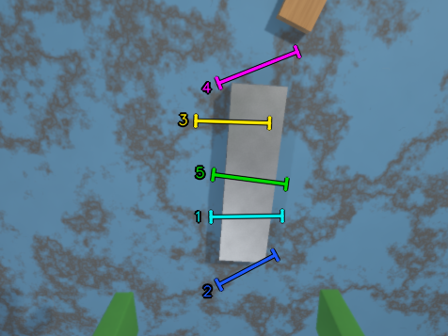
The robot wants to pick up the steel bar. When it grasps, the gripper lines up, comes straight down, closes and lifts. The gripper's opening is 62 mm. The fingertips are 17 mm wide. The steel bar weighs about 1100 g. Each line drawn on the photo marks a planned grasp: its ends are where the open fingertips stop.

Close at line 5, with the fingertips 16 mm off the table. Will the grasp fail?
No.
